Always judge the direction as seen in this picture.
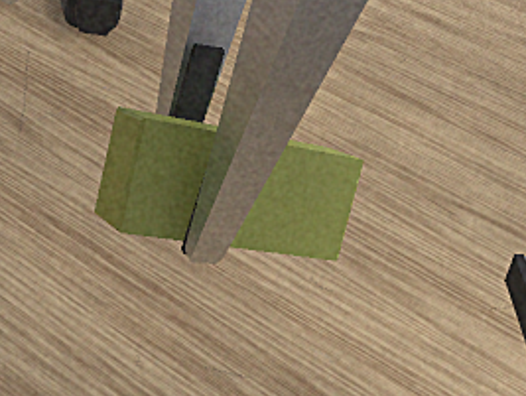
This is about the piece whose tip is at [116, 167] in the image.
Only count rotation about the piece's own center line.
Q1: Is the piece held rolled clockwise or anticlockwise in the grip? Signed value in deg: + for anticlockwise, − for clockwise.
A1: 16.4
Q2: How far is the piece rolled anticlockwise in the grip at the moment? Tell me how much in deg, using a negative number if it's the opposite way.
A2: 16.4
